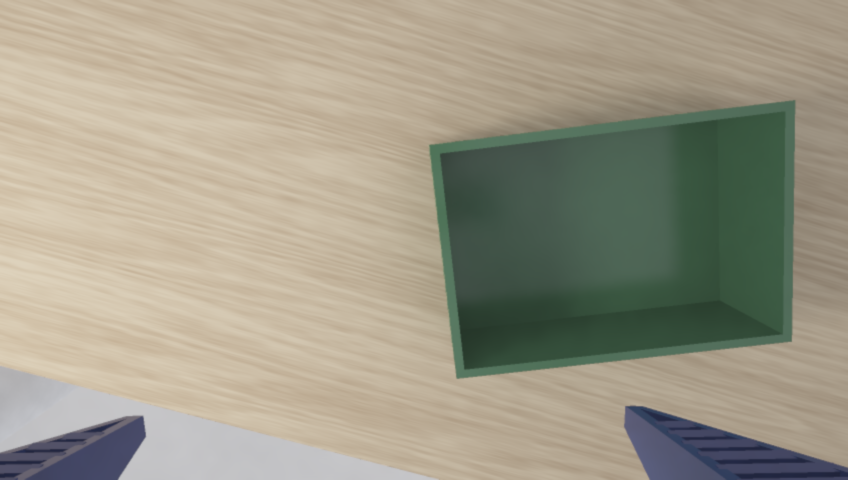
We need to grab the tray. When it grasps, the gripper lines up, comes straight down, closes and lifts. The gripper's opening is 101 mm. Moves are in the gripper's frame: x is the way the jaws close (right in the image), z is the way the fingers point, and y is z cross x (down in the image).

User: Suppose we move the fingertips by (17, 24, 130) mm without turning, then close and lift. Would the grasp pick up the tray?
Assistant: Yes
